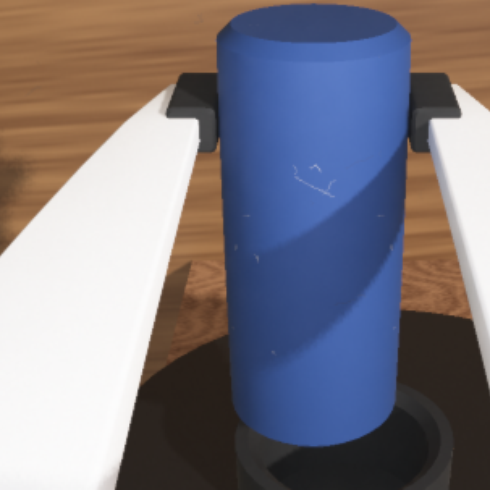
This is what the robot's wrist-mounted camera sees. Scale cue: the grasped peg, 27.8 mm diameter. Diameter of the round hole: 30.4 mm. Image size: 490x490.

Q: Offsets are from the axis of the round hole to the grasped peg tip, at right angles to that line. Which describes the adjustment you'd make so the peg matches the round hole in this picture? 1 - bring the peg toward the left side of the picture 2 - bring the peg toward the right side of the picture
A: 2
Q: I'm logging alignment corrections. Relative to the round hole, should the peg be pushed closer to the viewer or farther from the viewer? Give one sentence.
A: It should be pushed farther from the viewer.
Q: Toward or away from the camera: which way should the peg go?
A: Away from the camera
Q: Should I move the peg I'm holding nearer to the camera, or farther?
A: I should move it farther.
